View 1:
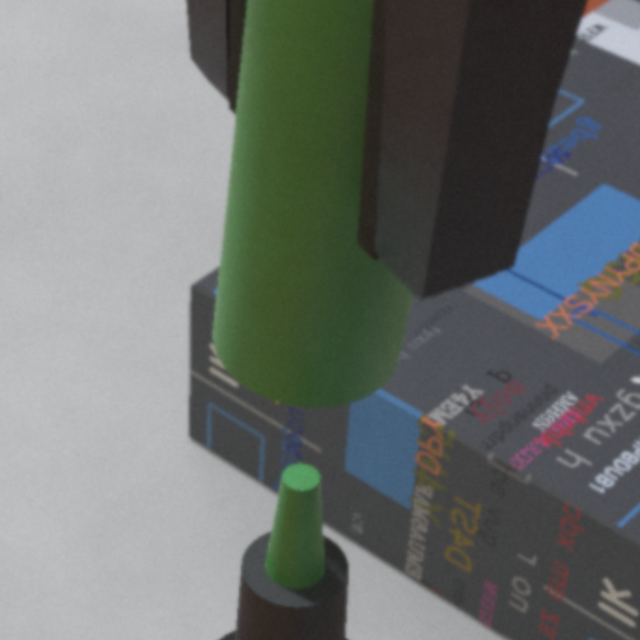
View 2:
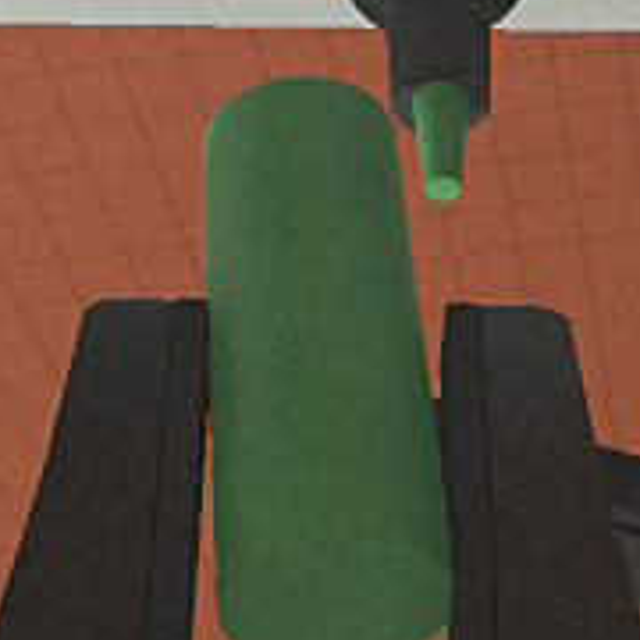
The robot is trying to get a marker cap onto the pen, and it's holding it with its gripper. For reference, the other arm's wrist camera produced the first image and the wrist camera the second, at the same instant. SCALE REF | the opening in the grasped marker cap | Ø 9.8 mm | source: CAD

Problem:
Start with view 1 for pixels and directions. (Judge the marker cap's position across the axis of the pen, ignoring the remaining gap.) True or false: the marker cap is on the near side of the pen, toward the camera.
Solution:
False
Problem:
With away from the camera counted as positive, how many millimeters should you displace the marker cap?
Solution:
-12.3 mm
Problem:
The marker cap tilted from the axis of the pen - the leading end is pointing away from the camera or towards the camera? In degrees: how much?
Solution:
Away, 3°
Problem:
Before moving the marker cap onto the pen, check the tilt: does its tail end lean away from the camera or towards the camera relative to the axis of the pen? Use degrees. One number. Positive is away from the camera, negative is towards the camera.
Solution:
-3
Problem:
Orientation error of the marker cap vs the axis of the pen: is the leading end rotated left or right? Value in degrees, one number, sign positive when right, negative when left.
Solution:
-4
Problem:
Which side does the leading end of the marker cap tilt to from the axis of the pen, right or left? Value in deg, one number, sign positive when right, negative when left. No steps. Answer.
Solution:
-4
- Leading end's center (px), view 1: (306, 343)
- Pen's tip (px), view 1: (301, 477)
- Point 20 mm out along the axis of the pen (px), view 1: (316, 244)
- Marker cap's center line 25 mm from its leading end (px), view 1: (350, 58)
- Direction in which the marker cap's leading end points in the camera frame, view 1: [-0.05, 0.68, 0.73]
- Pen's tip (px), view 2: (443, 189)
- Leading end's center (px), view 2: (299, 143)
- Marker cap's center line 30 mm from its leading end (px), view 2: (329, 509)
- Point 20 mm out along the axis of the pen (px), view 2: (451, 418)
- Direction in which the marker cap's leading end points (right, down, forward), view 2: [-0.08, -0.69, 0.72]
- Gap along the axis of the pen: 1.6 mm
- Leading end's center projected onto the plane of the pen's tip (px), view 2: (300, 126)
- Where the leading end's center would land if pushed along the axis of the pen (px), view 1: (305, 360)
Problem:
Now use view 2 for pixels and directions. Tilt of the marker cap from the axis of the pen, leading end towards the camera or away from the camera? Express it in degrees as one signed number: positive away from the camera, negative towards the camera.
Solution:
1
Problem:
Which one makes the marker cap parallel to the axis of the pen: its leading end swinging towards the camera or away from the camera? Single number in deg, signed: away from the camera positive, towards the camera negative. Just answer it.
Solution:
-1
